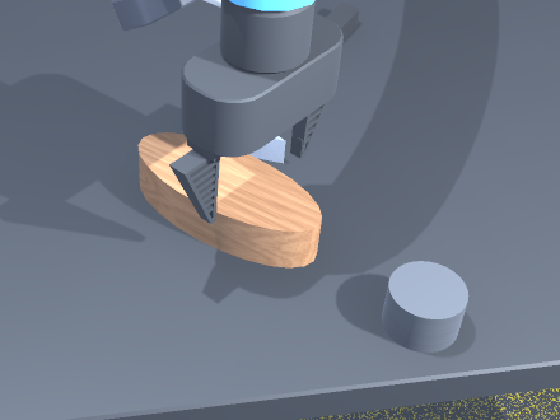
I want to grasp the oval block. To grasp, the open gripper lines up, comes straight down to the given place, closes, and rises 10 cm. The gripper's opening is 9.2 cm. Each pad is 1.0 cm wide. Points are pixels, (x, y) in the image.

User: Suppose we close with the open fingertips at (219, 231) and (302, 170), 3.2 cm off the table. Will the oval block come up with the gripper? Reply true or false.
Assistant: true
